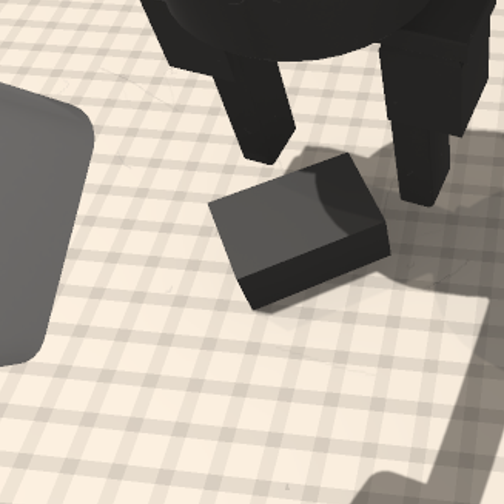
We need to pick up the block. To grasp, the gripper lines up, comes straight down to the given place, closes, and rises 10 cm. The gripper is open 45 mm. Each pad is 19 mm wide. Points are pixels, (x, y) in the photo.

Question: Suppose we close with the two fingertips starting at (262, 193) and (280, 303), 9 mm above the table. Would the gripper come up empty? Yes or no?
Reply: No
